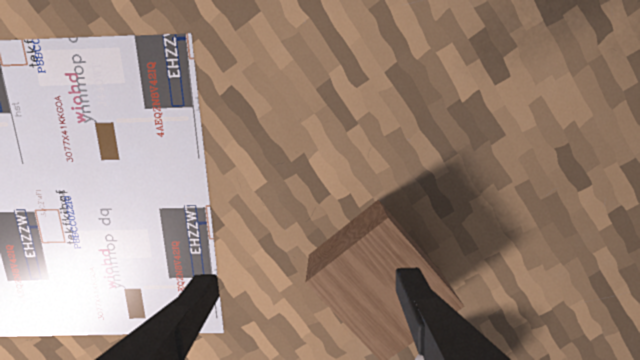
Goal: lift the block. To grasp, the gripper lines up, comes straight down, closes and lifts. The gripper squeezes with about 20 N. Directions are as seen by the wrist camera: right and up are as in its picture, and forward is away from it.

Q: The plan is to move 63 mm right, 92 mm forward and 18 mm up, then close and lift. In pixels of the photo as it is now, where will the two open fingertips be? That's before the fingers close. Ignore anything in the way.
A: (362, 211) and (463, 207)

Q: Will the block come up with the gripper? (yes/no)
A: no

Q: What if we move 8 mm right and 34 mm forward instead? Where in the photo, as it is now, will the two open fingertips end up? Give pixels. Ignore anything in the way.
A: (257, 262) and (395, 257)

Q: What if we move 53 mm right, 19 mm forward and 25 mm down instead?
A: (360, 331) and (514, 327)

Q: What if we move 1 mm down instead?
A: (219, 288) and (395, 283)

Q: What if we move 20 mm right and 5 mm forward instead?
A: (277, 281) and (447, 276)

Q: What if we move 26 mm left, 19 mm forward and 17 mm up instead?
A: (168, 230) and (320, 225)

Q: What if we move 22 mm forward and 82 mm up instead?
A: (234, 76) and (383, 69)
